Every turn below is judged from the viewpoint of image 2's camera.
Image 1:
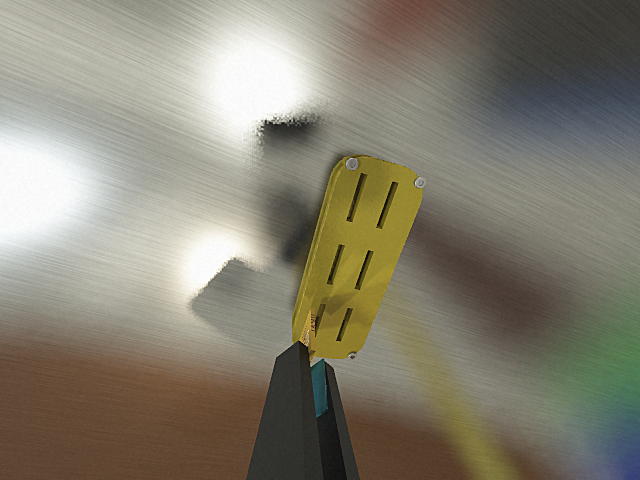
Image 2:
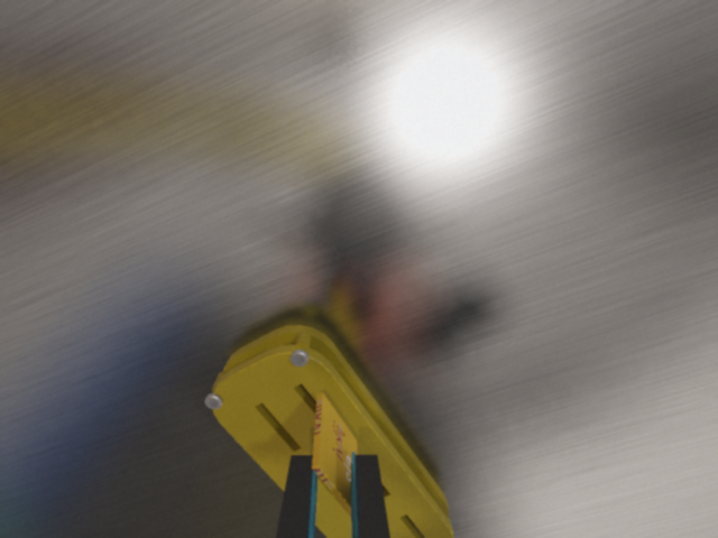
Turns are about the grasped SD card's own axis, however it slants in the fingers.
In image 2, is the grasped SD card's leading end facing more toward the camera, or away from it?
Away
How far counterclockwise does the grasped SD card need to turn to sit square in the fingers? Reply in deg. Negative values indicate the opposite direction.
-30.3
